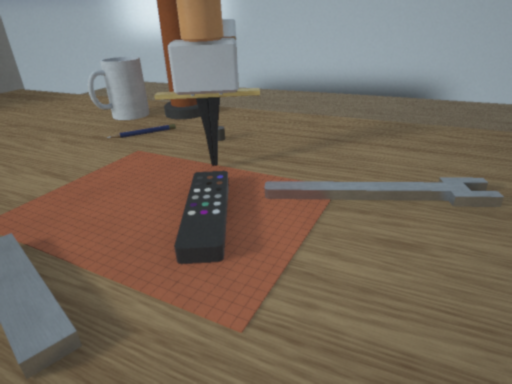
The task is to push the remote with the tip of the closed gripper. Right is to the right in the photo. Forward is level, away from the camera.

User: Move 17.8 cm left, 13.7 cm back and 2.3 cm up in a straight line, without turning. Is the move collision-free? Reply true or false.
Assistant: true
